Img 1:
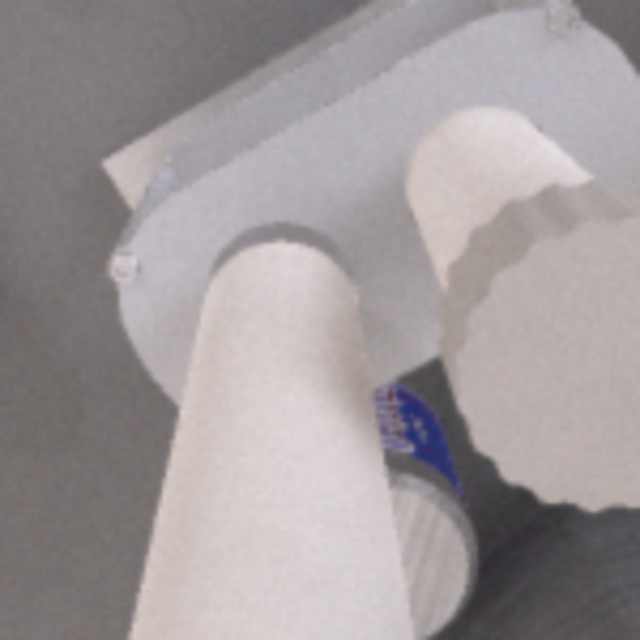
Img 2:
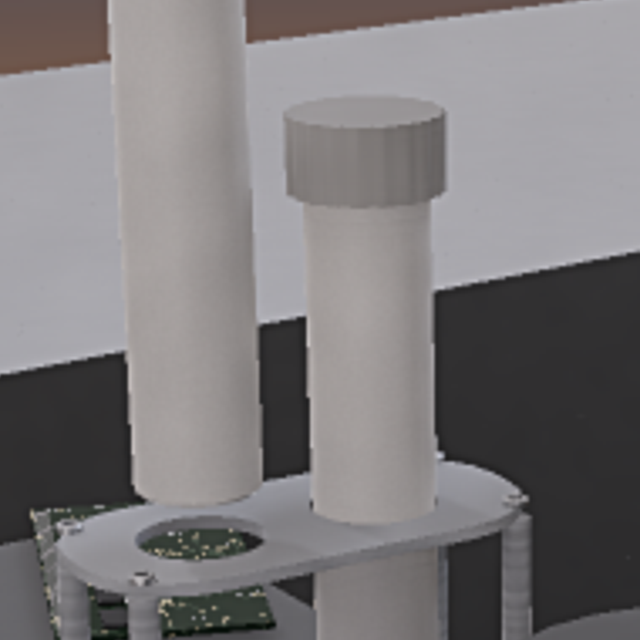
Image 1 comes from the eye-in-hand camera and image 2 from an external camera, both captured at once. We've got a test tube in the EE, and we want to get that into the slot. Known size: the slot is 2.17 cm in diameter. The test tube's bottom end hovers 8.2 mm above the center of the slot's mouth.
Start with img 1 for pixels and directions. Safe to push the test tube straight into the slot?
Yes. It's lined up and straight, so push it straight in.
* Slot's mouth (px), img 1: (281, 295)
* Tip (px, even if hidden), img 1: (280, 313)
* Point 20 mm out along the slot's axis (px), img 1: (280, 347)
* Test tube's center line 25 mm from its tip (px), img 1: (279, 387)
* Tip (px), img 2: (199, 489)
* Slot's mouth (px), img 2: (201, 537)
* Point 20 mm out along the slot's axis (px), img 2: (196, 420)
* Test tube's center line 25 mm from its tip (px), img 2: (192, 340)
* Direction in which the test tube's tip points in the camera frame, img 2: [0.00, 0.94, 0.34]
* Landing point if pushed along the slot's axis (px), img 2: (201, 537)
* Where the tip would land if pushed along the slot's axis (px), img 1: (281, 294)
